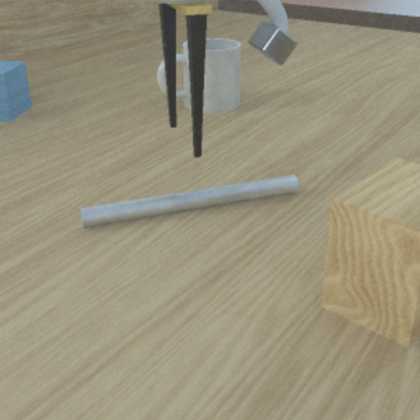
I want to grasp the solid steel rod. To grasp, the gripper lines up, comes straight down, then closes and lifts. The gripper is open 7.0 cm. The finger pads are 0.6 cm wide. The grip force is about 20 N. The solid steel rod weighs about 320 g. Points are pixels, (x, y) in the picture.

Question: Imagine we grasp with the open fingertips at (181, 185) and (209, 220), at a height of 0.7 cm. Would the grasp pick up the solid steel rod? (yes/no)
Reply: yes
